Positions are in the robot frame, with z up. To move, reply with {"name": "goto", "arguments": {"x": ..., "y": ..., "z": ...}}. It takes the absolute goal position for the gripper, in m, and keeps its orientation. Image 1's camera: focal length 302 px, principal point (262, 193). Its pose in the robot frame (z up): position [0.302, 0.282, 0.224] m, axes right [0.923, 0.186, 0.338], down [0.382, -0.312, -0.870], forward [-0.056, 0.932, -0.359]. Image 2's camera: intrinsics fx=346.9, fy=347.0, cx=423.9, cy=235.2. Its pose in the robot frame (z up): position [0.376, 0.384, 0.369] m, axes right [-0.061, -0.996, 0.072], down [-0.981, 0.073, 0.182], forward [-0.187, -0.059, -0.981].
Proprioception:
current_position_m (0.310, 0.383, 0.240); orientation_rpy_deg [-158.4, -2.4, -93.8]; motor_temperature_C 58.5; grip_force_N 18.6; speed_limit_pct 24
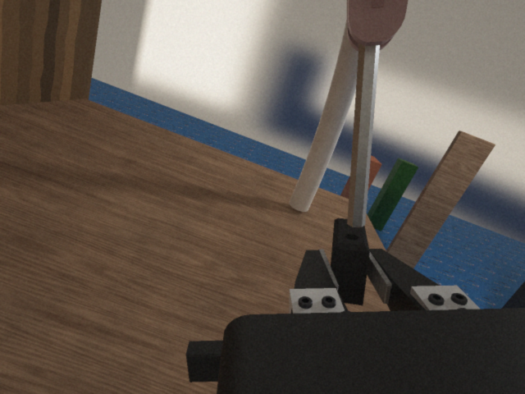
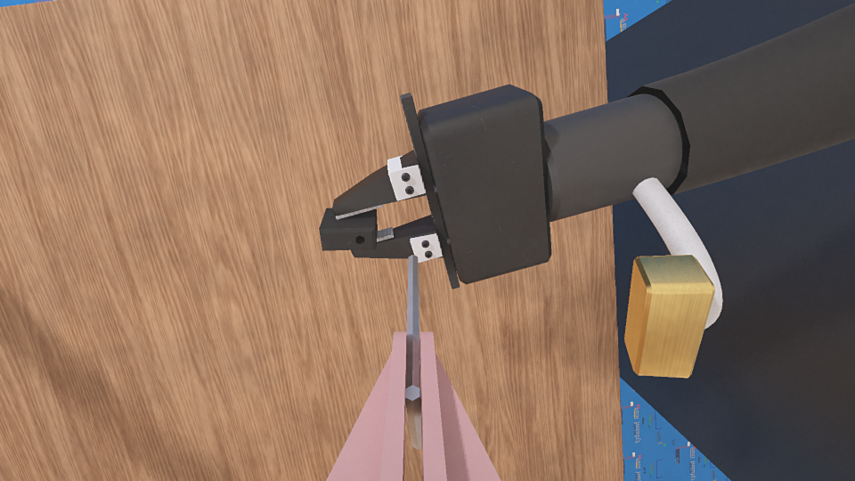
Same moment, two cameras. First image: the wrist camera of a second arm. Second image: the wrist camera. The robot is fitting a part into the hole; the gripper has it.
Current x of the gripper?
0.310 m

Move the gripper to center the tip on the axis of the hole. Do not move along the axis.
{"name": "goto", "arguments": {"x": 0.313, "y": 0.412, "z": 0.241}}
